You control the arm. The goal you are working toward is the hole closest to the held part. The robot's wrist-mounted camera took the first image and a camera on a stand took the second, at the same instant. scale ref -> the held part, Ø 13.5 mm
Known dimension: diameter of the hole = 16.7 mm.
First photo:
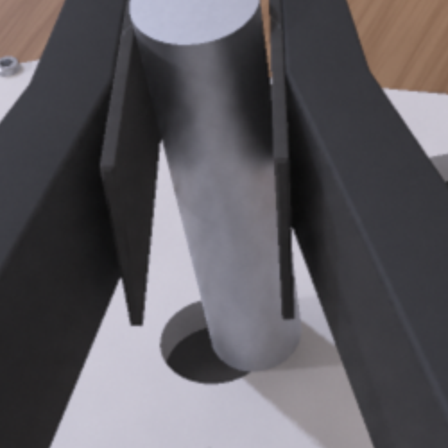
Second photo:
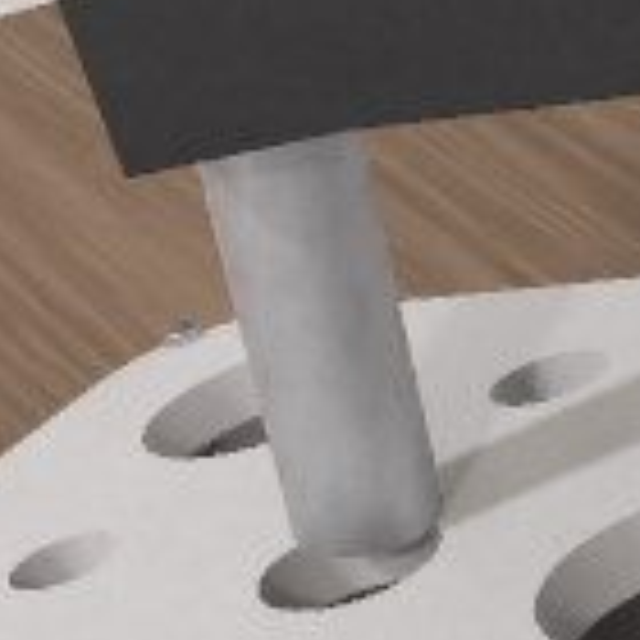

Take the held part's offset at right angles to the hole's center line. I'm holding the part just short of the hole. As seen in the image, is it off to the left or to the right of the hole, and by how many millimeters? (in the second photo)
To the right, 3 mm
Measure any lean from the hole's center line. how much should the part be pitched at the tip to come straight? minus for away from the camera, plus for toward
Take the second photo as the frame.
+7°
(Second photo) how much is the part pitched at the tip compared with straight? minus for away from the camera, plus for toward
-7°
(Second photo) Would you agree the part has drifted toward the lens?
No
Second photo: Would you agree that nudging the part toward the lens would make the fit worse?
No
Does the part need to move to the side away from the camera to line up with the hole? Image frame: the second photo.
No
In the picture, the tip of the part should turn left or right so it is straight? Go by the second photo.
right
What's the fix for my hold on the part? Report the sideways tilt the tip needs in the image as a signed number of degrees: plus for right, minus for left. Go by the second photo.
6°
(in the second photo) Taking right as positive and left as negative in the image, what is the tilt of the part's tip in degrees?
-6°
